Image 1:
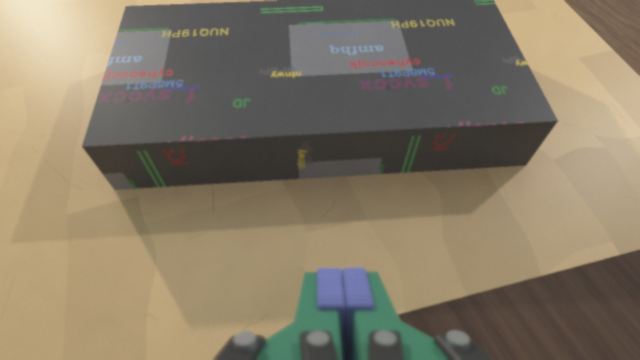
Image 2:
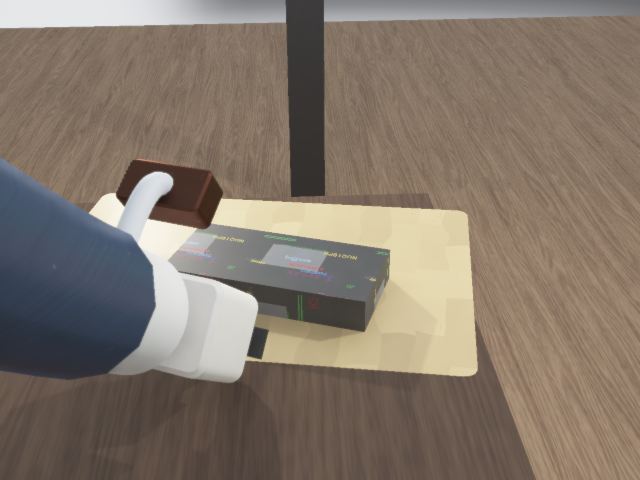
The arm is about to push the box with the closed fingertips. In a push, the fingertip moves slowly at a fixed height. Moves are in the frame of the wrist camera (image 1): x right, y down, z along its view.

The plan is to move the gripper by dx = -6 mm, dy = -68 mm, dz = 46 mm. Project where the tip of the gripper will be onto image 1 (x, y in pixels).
[320, 101]

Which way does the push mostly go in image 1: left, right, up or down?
up

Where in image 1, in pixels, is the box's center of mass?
[318, 82]

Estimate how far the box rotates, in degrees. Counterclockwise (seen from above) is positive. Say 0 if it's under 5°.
0
